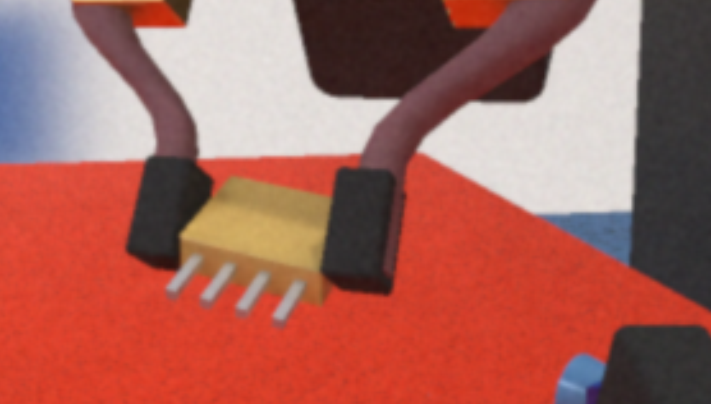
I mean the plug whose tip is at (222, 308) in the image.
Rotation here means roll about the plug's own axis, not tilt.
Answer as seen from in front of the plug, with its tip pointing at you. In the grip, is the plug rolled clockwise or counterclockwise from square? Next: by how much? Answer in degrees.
8.9° clockwise
